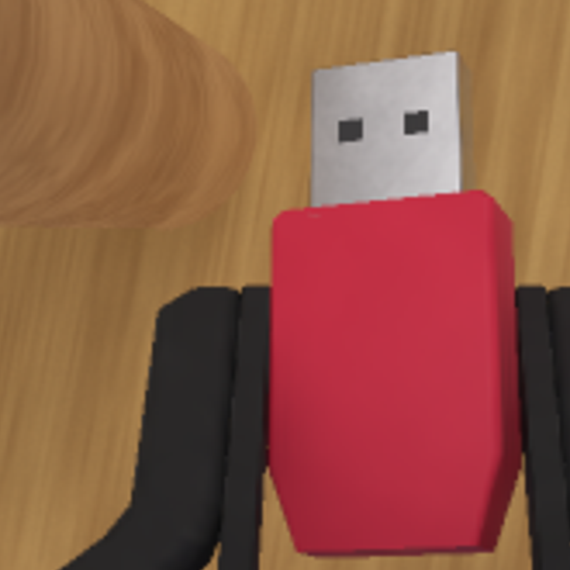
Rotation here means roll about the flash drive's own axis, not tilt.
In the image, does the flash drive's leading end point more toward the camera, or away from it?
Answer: Away
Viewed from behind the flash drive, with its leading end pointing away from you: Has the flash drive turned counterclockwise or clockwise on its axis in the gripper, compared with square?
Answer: Counterclockwise
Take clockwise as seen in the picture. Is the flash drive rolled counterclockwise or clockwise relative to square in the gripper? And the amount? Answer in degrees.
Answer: Counterclockwise, 18°
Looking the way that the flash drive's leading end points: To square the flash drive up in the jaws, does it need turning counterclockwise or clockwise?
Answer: Clockwise
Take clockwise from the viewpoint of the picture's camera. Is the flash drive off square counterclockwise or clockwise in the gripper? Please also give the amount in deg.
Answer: Counterclockwise, 18°
